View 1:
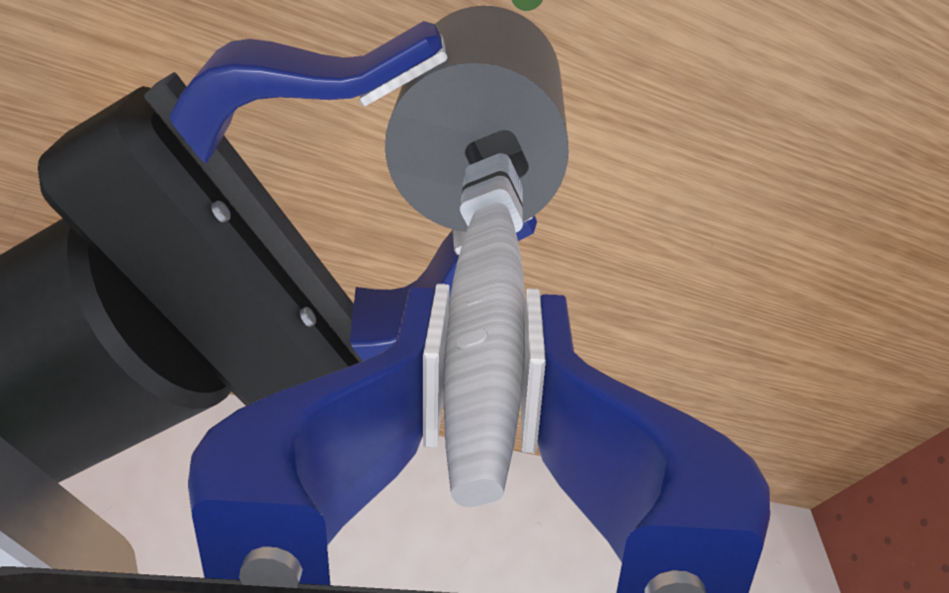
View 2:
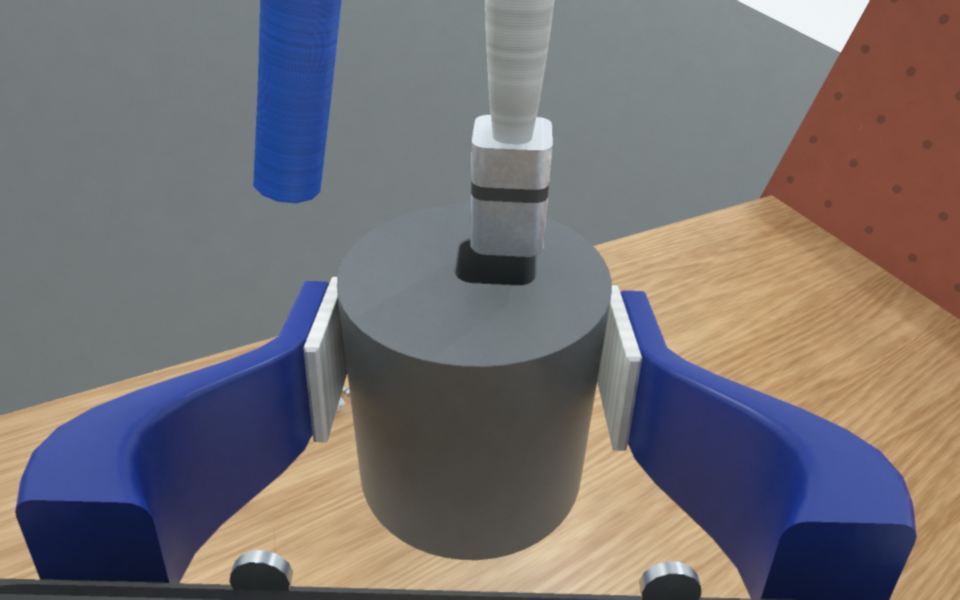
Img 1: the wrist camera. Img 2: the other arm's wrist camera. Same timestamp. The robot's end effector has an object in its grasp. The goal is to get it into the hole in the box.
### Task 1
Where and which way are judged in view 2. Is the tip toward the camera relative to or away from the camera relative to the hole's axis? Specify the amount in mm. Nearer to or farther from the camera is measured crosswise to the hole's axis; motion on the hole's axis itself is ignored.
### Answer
1.3 mm toward
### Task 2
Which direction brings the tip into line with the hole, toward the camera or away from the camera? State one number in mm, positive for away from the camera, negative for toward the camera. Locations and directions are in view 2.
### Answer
+1.3
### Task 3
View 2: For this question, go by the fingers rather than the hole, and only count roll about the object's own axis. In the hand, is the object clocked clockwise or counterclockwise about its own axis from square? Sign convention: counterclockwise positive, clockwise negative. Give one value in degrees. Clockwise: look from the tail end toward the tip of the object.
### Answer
+26.7
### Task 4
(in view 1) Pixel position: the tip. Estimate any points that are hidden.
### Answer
[493, 178]
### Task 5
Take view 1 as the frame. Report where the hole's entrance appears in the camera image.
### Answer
[496, 160]
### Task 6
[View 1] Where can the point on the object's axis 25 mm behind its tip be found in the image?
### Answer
[490, 238]
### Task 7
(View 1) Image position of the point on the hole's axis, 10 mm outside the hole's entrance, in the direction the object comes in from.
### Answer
[495, 181]
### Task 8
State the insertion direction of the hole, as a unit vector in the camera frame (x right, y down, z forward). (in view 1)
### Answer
[0.05, -0.60, 0.80]
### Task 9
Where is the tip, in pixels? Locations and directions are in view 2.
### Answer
[507, 237]
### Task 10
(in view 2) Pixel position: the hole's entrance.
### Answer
[496, 260]
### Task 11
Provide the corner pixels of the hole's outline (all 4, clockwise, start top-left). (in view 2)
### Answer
[460, 237], [535, 241], [535, 285], [453, 281]
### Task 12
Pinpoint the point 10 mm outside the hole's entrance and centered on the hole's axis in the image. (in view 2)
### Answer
[498, 204]
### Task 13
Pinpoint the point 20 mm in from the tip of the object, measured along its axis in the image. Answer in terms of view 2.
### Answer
[513, 109]
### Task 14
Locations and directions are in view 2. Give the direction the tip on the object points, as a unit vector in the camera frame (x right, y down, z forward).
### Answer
[-0.02, 0.80, 0.60]
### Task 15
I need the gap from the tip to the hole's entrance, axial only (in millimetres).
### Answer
5.2
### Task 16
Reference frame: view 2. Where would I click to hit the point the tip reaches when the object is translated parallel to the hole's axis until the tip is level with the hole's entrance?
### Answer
[505, 265]
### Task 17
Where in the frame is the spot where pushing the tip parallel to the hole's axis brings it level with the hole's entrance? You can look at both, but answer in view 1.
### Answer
[494, 168]
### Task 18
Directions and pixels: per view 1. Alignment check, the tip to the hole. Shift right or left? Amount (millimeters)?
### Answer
0.4 mm right
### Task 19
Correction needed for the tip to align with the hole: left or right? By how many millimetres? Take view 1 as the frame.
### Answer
0.4 mm right
